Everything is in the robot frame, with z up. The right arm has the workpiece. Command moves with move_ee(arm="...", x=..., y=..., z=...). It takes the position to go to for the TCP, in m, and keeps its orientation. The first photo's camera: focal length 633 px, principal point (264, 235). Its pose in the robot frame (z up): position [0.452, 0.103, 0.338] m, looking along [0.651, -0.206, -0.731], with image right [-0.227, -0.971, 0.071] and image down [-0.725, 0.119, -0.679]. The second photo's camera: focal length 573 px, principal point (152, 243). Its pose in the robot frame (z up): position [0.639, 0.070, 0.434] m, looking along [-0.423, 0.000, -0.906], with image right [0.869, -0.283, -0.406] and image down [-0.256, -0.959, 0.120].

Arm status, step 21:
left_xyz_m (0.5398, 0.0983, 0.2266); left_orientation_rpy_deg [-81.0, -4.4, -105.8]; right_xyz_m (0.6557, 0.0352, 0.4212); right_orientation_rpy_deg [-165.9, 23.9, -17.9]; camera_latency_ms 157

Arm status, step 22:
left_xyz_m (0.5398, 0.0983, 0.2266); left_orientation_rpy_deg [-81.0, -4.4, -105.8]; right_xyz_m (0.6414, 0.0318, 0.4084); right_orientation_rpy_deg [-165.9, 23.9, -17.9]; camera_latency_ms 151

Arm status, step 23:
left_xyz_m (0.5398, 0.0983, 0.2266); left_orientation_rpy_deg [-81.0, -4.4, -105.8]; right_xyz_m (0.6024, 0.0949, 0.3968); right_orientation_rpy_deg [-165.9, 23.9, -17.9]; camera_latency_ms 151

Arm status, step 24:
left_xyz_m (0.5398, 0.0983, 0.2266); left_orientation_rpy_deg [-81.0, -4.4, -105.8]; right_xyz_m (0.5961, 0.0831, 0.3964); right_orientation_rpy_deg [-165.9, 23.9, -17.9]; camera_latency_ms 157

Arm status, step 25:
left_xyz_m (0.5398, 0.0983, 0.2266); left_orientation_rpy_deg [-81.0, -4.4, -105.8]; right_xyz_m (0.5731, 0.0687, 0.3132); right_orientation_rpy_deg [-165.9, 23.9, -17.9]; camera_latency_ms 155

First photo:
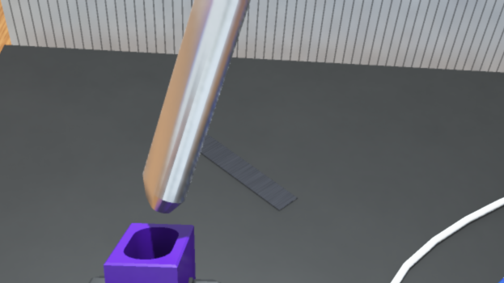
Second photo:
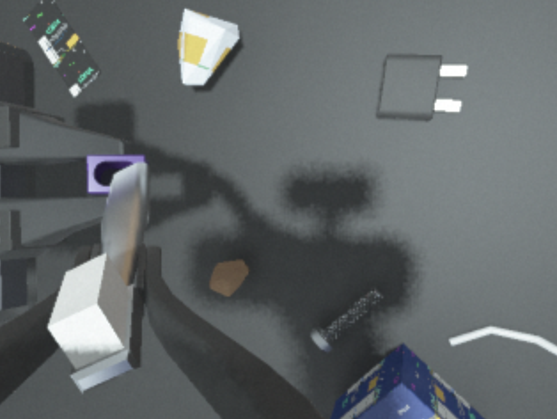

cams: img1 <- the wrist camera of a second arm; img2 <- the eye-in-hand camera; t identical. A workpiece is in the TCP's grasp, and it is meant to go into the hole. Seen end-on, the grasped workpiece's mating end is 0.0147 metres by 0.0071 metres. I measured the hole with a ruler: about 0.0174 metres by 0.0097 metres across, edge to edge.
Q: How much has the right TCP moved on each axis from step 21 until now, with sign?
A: (-0.0826, 0.0335, -0.1080)
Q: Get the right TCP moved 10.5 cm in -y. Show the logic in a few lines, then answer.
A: Now at (0.5731, 0.0687, 0.3132)
Move by (0.0000, -0.1050, 0.0000)
x: 0.5731 + 0.0000 = 0.5731
y: 0.0687 - 0.1050 = -0.0363
z: 0.3132 + 0.0000 = 0.3132
Answer: move_ee(arm="right", x=0.5731, y=-0.0363, z=0.3132)
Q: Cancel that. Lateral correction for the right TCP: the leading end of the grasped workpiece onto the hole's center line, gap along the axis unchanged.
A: move_ee(arm="right", x=0.5680, y=0.0707, z=0.3157)
